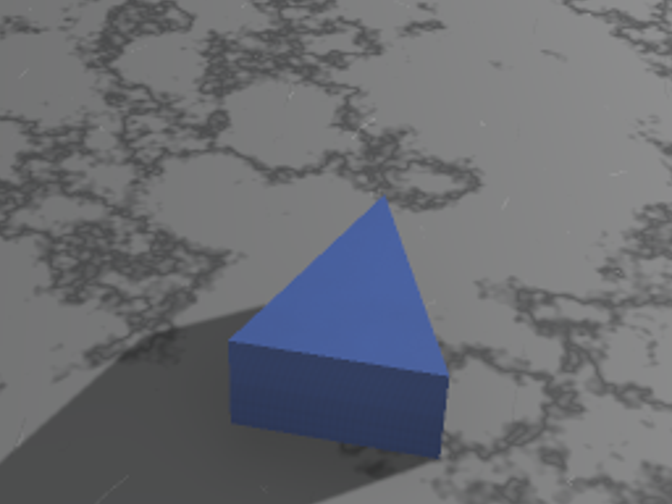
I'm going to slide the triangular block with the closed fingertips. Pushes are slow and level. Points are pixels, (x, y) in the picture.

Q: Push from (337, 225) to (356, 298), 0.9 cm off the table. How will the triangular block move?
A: It slides, and turns clockwise by about 15° (seen from above).
